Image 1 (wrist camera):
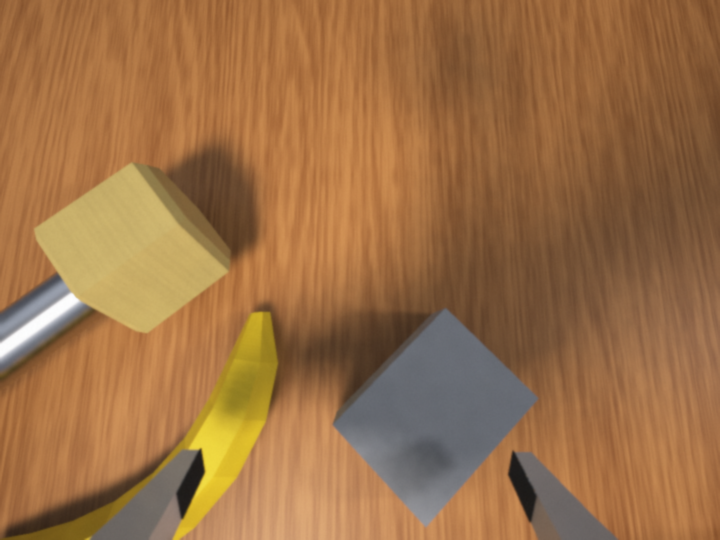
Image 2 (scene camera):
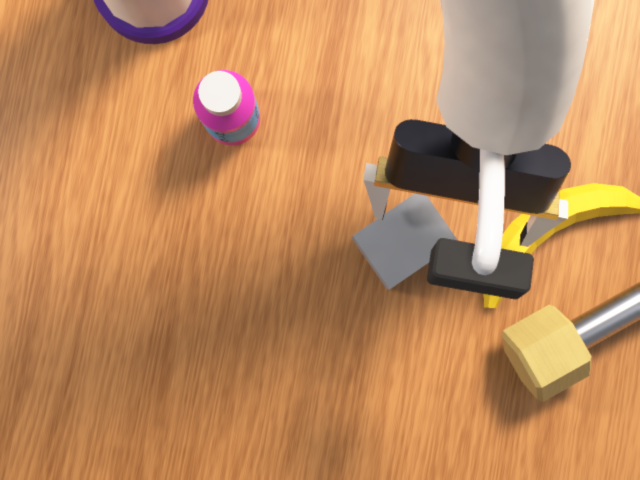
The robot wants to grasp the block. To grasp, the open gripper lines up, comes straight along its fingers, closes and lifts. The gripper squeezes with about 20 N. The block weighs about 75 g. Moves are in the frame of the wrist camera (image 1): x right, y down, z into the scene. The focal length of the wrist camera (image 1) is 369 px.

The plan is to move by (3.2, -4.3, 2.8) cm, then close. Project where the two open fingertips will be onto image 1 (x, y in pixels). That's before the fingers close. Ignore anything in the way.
(313, 316) and (561, 318)

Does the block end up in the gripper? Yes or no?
No

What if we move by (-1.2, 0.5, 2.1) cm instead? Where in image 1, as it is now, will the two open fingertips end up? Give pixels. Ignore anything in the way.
(196, 445) and (456, 447)

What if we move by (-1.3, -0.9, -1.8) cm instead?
(131, 461) and (489, 464)

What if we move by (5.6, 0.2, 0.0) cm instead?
(373, 465) and (679, 468)
